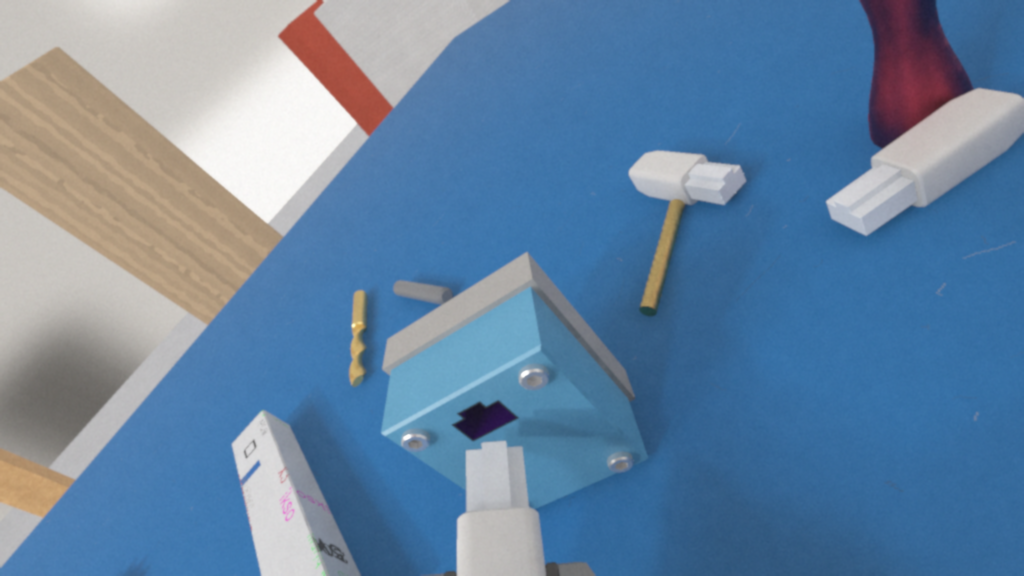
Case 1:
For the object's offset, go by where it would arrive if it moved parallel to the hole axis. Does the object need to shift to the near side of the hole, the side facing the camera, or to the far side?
near

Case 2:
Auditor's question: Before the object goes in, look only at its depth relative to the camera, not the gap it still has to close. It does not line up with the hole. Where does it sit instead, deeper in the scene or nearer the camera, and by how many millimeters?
Deeper in the scene, 1 mm

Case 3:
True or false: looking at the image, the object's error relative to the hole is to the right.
True

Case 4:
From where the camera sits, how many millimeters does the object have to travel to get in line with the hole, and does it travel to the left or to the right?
2 mm, to the left

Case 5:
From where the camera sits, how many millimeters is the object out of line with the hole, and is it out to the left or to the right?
2 mm, to the right

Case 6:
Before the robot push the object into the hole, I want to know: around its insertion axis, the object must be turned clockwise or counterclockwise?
Counterclockwise

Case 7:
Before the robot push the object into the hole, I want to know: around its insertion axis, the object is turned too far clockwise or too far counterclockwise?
Too far clockwise
